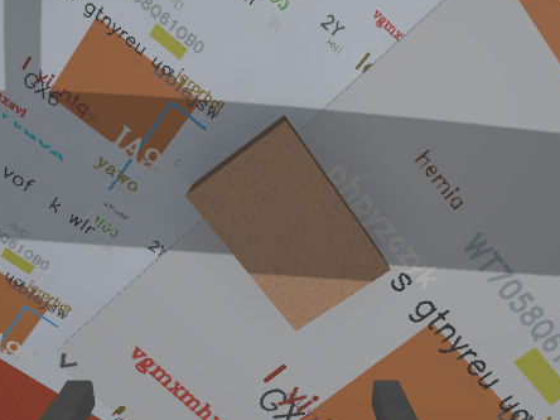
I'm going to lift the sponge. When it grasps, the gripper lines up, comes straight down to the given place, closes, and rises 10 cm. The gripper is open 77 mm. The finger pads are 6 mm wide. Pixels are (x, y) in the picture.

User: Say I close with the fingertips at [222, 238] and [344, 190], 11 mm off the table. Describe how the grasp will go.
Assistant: It's held firmly, and lifts cleanly.
